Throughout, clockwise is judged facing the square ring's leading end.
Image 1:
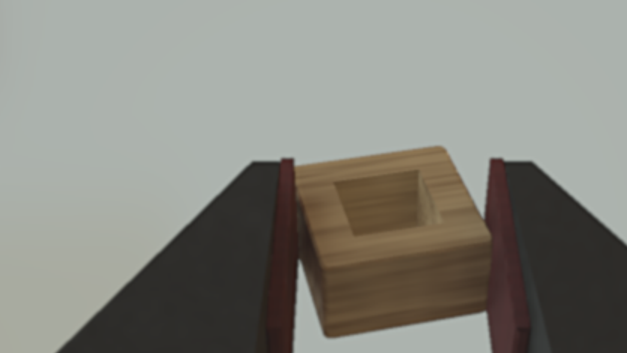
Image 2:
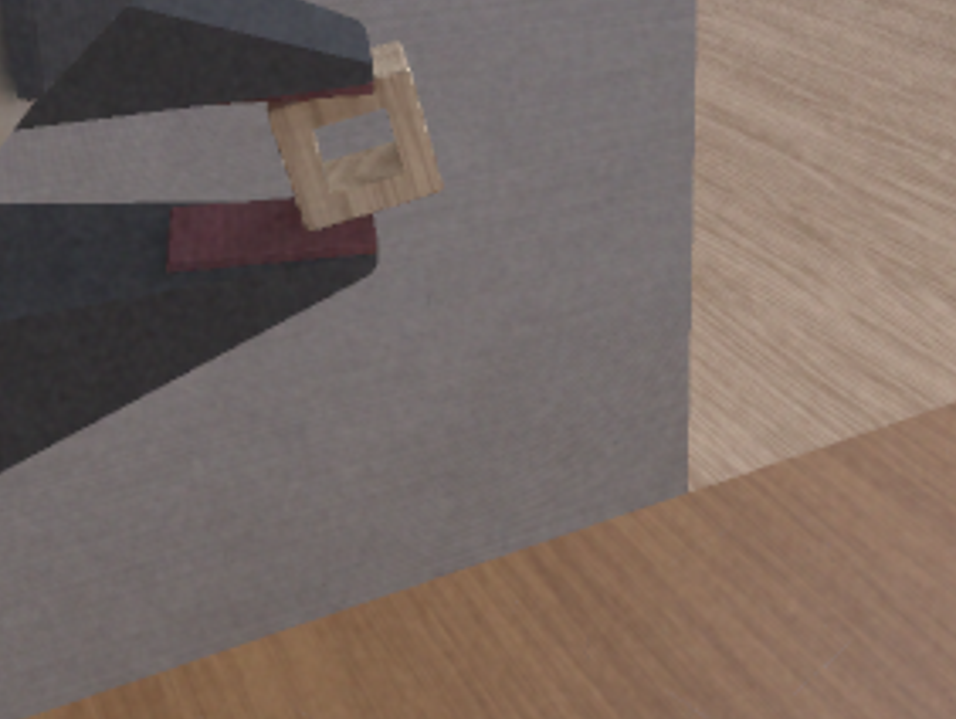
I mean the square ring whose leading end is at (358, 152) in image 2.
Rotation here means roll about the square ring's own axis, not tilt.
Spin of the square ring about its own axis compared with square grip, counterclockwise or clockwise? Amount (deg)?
14° counterclockwise

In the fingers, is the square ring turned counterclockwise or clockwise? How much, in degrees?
14° counterclockwise
